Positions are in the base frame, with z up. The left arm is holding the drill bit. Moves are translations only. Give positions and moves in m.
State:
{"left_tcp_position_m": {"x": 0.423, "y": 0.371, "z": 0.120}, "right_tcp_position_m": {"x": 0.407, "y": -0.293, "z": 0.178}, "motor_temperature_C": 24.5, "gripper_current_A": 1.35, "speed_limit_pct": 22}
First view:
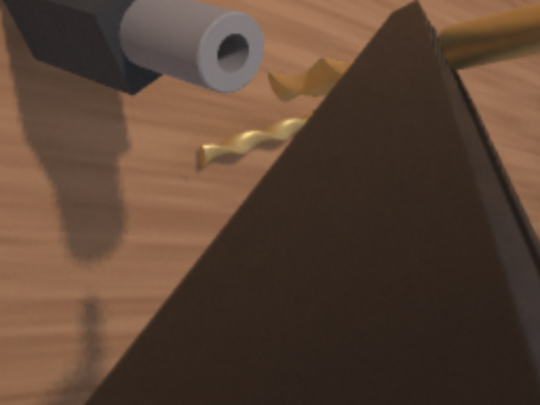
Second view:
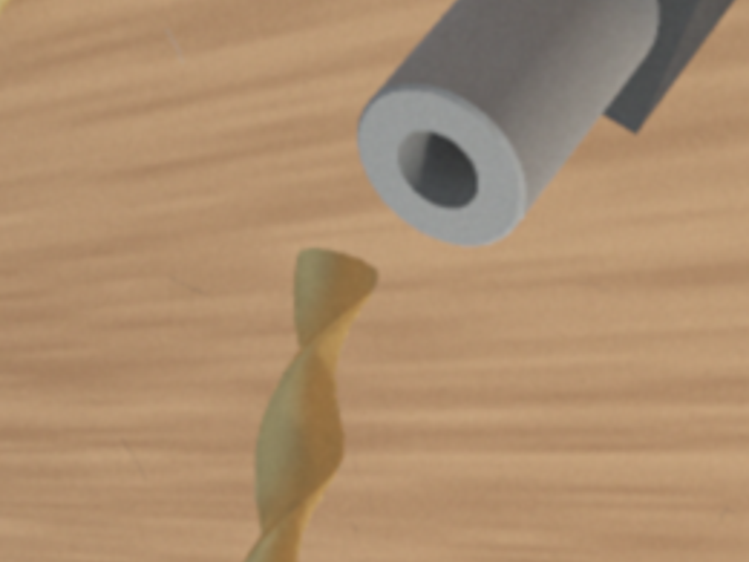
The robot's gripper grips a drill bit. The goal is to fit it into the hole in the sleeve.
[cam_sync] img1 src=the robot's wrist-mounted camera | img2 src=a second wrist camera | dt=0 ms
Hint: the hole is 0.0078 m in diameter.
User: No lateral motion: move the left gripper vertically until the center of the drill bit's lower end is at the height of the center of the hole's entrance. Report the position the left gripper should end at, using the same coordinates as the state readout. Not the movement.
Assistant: {"x": 0.423, "y": 0.371, "z": 0.103}
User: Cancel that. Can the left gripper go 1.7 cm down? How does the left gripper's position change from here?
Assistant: {"x": 0.000, "y": 0.000, "z": -0.017}
